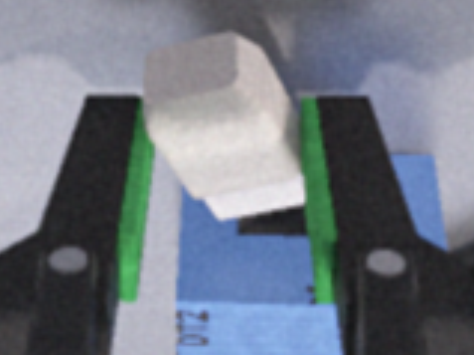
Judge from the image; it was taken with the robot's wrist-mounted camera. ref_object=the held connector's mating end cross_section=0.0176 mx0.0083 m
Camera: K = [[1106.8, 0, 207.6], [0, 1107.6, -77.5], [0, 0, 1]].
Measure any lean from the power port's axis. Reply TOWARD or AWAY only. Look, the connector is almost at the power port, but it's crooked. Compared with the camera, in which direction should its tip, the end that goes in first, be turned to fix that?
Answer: TOWARD

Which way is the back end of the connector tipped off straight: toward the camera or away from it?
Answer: The back end is tipped toward the camera.

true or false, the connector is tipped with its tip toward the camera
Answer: false

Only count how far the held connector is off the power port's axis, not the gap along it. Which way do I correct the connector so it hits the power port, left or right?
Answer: right

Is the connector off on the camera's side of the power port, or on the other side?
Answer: the camera's side

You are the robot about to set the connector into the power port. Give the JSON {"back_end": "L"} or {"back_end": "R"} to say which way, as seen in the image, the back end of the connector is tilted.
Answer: {"back_end": "L"}

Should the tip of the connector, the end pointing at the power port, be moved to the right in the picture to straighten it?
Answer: No

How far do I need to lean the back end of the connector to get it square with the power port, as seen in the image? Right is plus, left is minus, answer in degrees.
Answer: 20.4°
